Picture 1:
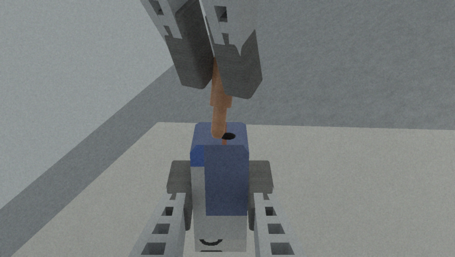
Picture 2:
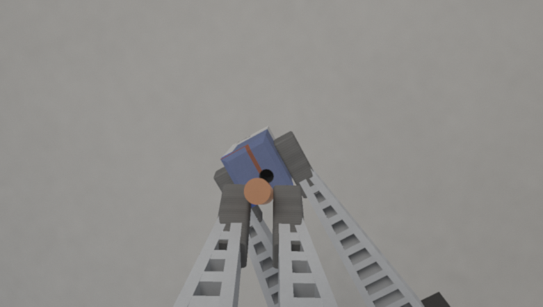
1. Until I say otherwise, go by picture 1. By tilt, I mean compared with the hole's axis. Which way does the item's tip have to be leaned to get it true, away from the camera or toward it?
Away
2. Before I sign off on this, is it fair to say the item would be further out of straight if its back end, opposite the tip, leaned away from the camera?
Yes
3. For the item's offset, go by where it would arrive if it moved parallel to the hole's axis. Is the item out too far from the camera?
No
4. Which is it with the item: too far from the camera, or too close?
Too close to the camera, 5.7 mm.
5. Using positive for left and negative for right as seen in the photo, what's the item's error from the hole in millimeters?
+3.7 mm
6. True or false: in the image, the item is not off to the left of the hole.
False
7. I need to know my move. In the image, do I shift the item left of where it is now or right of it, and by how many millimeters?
Right of it, 3.7 mm
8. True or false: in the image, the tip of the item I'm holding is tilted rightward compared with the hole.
False
